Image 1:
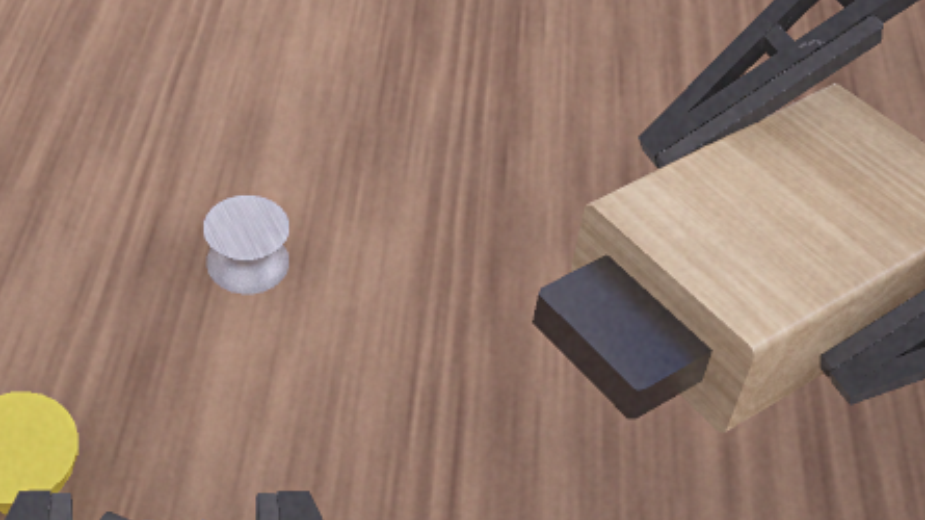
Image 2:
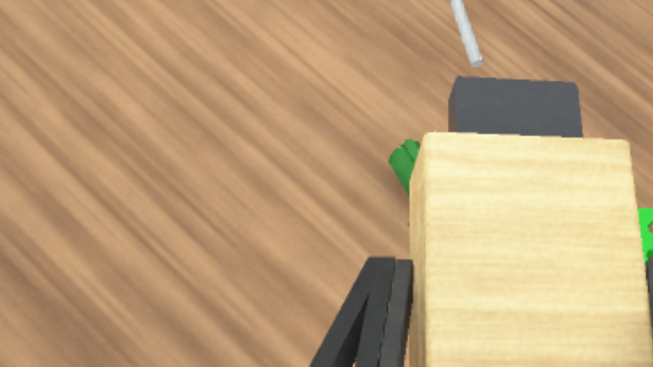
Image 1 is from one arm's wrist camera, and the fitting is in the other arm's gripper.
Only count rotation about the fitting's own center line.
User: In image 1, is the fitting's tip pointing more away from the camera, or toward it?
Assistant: toward
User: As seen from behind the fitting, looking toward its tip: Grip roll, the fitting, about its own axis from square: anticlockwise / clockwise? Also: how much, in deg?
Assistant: clockwise, 12.2°
